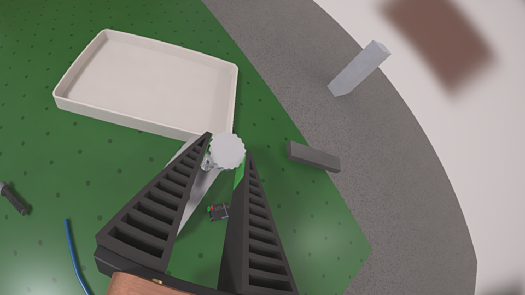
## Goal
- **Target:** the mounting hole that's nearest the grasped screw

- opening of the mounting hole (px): [205, 166]
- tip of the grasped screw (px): [206, 165]
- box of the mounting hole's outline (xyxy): [199, 161, 211, 172]
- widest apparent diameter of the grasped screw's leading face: 11 px
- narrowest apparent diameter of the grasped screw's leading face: 11 px
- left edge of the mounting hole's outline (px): [199, 165]
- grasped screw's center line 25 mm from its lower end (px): [212, 160]
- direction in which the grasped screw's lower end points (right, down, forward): [-0.48, 0.25, 0.84]
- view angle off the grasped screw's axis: 17°
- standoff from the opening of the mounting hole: 2.5 mm
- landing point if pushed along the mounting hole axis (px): [205, 166]

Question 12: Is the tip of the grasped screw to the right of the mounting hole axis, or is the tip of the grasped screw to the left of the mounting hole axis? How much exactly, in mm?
0.0 mm

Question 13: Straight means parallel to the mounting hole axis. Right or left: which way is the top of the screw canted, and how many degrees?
Right, 2 degrees

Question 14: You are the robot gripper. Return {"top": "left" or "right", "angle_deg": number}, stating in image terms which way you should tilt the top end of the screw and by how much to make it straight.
{"top": "left", "angle_deg": 2}

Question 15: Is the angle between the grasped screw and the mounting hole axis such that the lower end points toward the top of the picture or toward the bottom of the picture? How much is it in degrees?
14° up

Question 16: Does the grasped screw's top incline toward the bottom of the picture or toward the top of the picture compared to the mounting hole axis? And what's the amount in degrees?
14° down
